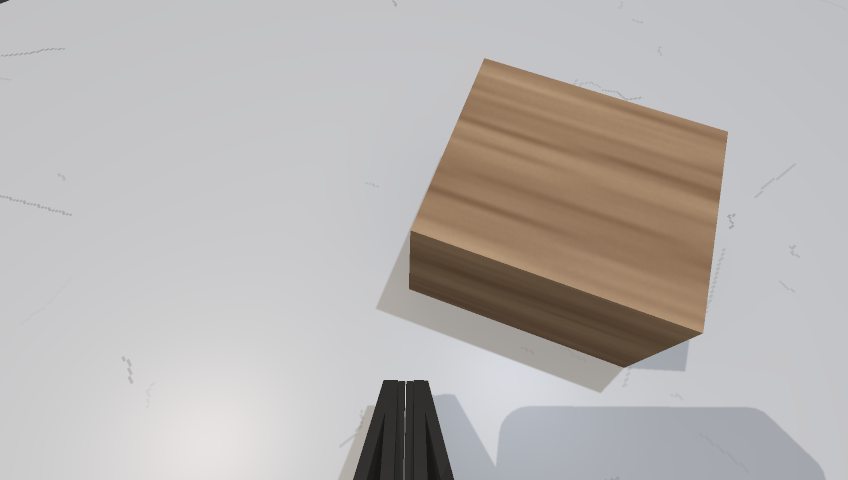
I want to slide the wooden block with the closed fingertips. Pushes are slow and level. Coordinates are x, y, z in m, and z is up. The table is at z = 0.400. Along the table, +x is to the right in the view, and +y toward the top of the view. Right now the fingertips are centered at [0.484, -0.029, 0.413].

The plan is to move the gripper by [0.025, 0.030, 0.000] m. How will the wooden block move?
It slides along with almost no turn.
